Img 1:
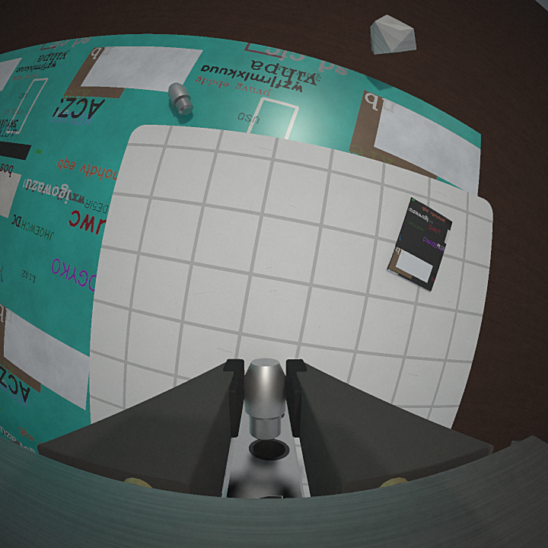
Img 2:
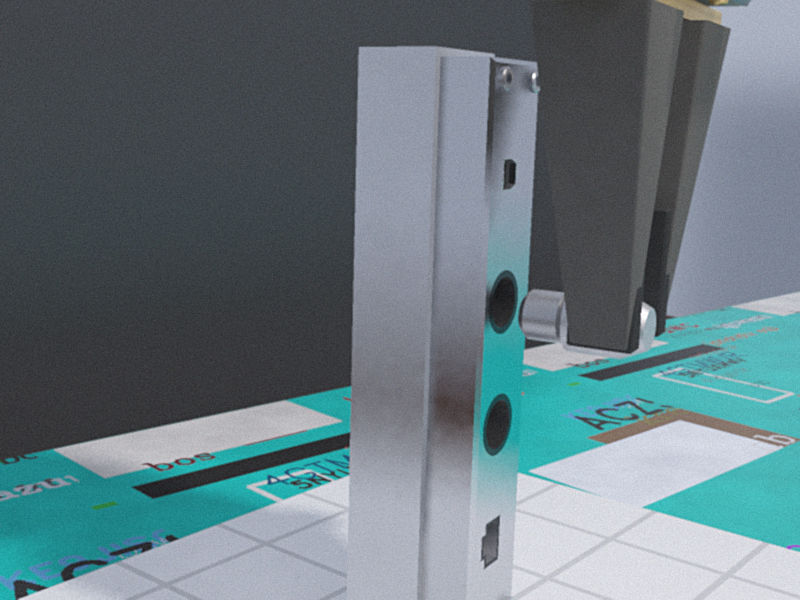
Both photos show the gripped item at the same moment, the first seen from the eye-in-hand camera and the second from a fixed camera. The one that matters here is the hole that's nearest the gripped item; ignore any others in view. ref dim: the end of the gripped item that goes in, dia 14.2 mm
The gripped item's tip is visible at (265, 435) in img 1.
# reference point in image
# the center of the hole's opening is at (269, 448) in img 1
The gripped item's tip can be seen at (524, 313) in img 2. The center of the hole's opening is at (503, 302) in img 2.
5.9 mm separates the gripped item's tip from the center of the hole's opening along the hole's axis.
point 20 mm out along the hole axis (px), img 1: (271, 411)
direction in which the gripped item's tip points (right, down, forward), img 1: [-0.01, 1.00, -0.01]
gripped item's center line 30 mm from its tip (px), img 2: (627, 326)
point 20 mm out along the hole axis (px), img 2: (568, 310)
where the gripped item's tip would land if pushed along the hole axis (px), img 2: (506, 310)
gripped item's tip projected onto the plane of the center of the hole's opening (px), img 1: (264, 445)

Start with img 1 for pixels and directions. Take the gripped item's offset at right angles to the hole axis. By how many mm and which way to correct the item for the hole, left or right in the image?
2.2 mm right

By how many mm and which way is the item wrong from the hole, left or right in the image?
2.2 mm left

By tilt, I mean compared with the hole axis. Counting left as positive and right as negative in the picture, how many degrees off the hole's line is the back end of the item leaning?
3°

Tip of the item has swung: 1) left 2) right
2

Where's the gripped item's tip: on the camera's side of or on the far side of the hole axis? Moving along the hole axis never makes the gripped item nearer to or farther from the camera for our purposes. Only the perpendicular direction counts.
far side

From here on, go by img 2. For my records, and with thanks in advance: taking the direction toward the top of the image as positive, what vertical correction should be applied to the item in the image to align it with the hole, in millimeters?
+2.3 mm

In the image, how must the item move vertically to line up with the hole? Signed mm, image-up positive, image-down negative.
+2.3 mm
